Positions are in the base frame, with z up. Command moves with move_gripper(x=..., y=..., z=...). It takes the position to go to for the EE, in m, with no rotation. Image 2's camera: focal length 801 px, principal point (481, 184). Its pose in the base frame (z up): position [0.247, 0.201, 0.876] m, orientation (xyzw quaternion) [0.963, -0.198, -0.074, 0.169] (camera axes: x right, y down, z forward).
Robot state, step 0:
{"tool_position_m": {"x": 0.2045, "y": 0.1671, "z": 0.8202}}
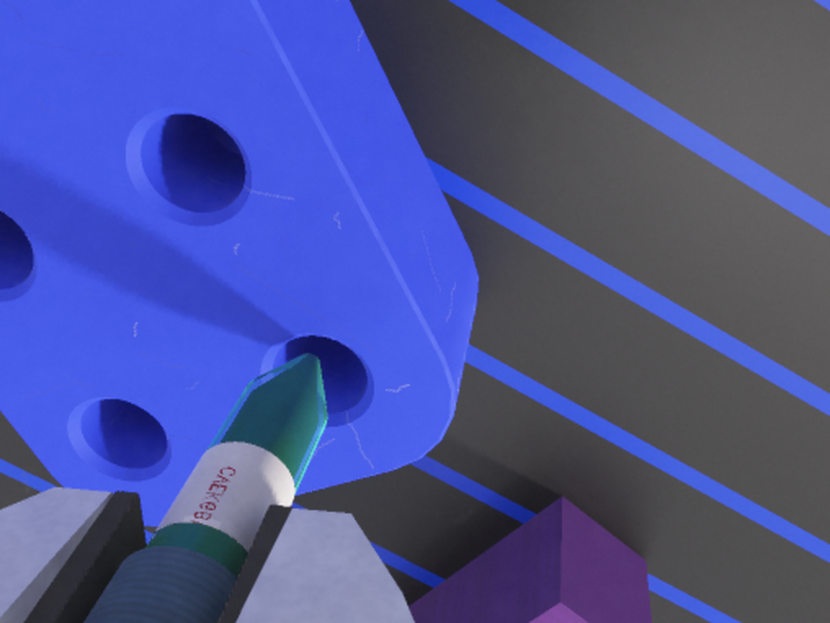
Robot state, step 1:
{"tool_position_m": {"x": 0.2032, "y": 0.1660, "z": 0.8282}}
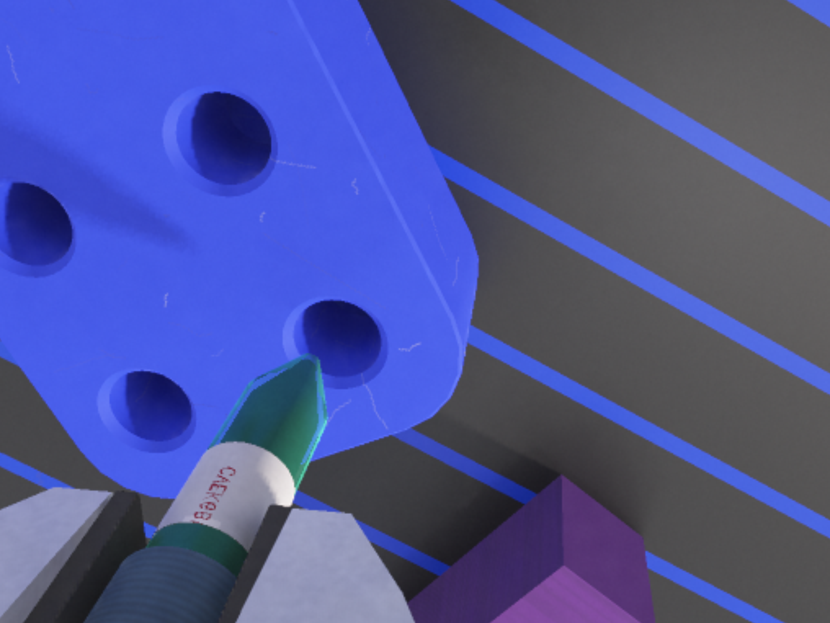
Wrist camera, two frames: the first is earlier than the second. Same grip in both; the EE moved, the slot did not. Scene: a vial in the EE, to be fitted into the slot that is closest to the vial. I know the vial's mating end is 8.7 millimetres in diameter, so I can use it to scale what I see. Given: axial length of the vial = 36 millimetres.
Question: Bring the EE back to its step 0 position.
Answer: move_gripper(x=0.2045, y=0.1671, z=0.8202)
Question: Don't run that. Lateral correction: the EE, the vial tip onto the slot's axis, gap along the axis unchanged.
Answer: move_gripper(x=0.2020, y=0.1628, z=0.8282)
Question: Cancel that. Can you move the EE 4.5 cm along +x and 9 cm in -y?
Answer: move_gripper(x=0.2482, y=0.0760, z=0.8282)
